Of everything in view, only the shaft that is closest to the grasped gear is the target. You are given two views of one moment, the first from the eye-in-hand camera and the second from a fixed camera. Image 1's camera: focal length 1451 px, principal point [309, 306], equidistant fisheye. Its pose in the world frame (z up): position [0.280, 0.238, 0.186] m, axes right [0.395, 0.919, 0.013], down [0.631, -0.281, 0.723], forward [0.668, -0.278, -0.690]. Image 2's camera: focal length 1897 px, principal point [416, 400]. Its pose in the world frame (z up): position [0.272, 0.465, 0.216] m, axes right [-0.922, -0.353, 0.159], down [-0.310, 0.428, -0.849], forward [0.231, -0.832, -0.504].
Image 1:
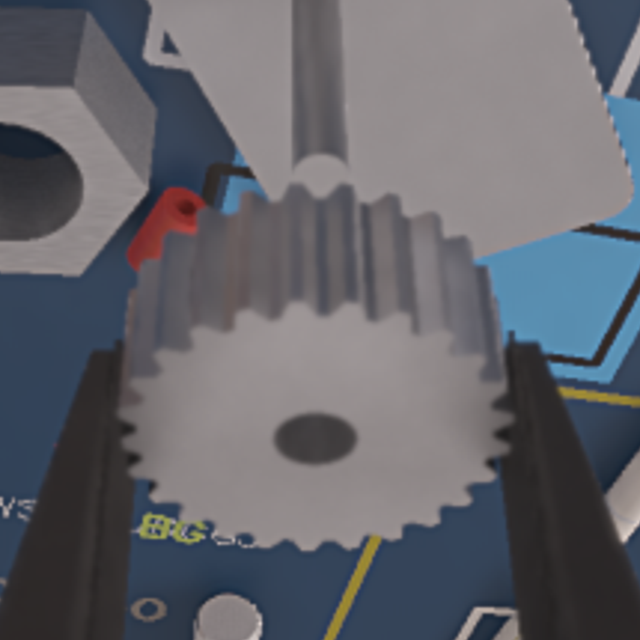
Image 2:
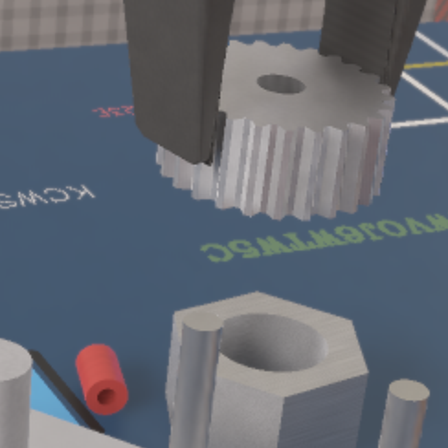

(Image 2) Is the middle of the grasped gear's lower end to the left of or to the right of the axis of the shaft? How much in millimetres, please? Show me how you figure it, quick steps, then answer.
Leading end at [269, 169], shaft at [203, 321]
Gap along the axis ≈ 33.3 mm
Pushed straight on, it lands at [246, 343]
Its miss has a component of 45.6 px to the right
Scale that way ≈ 5.75 px/mm
Offset = 45.6 / 5.75 = 7.9 mm
Answer: right, 7.9 mm

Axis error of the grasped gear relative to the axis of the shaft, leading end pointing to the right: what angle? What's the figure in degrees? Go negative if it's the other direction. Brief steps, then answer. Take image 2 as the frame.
Leading end at [269, 169]
10 mm back along its center line: [276, 113]
If it were straight, that would be at [276, 113]
The difference has a component of 0.0 px to the right
At about 6.2 px/mm, that's 0.0 / 6.2 = 0.0 mm
Its tail end leans asin(0.0 / 10) = 0° that way
Answer: 0

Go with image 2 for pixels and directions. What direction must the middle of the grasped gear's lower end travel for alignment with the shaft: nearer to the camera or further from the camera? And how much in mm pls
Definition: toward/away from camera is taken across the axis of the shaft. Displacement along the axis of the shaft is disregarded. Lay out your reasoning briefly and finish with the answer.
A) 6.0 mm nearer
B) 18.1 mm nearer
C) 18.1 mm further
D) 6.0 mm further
Image 2: leading end at [269, 169], shaft at [203, 321]
Image 1: leading end at [312, 321], shaft at [320, 176]
Let g be the gap along the axis, d the offset away from image 2's camera, and s the offset to the right in image 2
s ≈ 7.9 mm
In image 2 it looks 26.2 mm out along the axis: 0.88 g + 0.48 d - 0.01 s = 26.2
In image 1 it looks -1.2 mm across the axis (right is positive): -0.72 d - 0.7 s = -1.2
Solving: g = 33.1 mm, d = -6.0 mm
Answer: D

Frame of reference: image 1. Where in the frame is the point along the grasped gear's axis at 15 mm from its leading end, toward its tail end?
[315, 438]

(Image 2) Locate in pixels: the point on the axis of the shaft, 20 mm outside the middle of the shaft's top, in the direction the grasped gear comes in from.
[215, 219]

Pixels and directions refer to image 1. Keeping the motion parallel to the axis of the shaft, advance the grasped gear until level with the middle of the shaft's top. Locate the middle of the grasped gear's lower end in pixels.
[308, 113]
